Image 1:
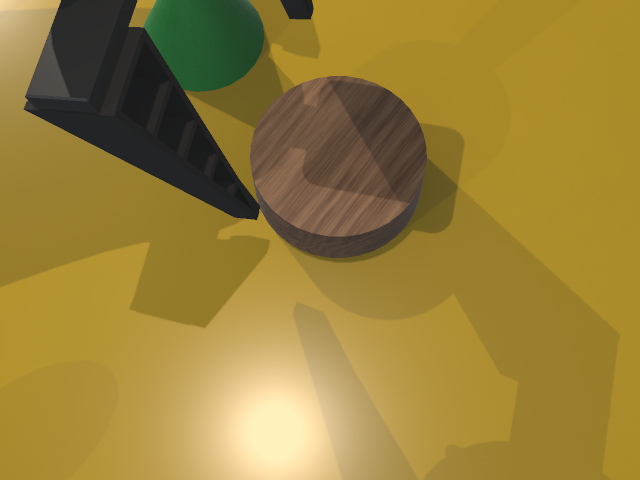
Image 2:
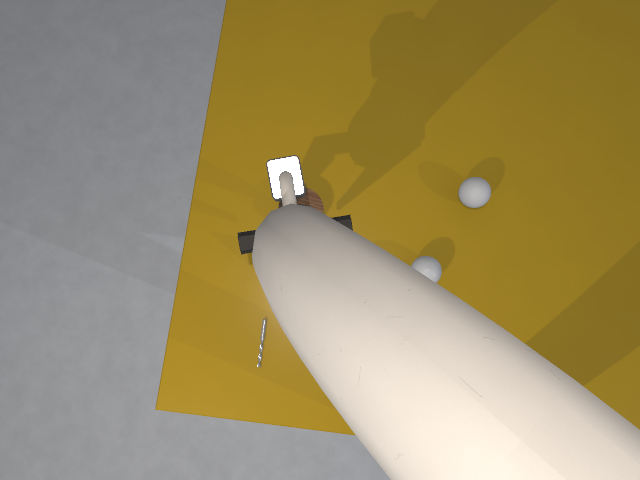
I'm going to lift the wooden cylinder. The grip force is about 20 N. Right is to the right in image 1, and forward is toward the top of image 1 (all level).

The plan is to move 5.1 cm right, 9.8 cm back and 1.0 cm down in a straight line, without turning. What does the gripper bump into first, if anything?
The wooden cylinder
